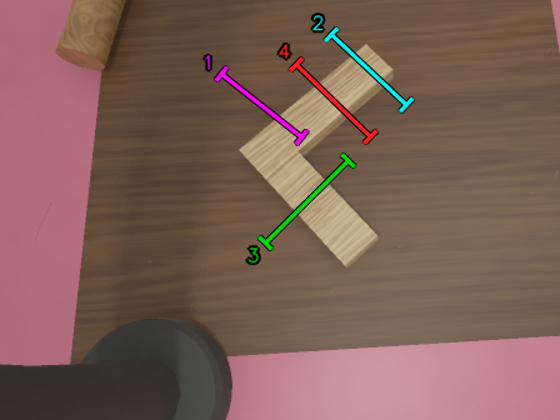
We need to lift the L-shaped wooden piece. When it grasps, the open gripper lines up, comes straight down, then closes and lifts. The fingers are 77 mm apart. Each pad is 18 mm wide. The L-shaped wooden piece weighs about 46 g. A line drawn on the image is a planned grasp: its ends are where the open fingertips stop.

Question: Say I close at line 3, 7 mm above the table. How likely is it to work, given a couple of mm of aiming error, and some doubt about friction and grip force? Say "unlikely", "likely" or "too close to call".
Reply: likely
